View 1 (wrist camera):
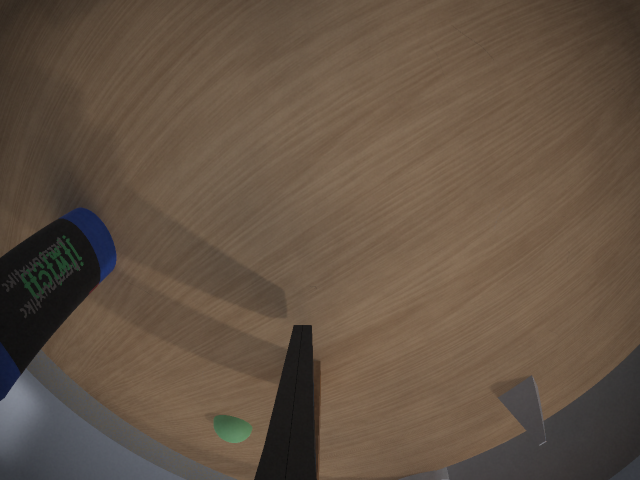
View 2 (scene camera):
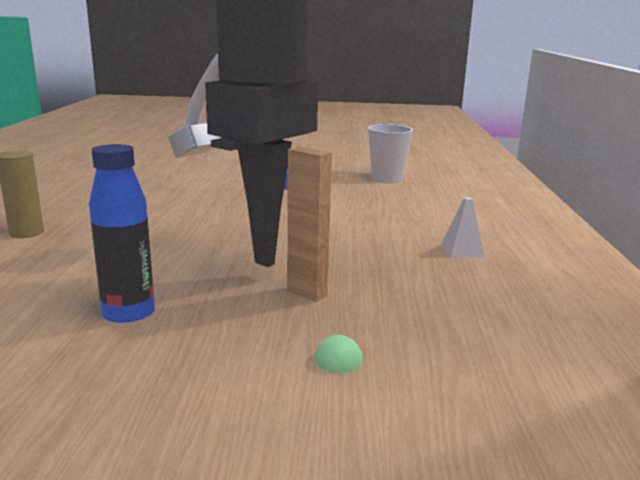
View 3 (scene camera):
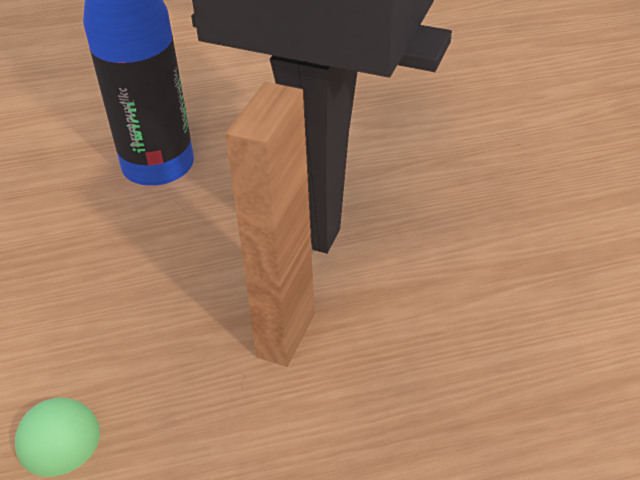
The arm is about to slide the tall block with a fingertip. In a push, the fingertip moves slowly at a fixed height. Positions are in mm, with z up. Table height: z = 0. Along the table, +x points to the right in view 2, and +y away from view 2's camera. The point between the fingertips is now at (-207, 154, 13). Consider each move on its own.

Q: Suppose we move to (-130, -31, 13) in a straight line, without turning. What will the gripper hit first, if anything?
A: The tall block

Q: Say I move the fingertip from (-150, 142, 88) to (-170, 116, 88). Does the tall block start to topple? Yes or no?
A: Yes

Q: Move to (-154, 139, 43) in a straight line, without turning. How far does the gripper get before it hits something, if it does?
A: About 18 mm

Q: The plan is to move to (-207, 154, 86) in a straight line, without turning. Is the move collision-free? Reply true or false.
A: true
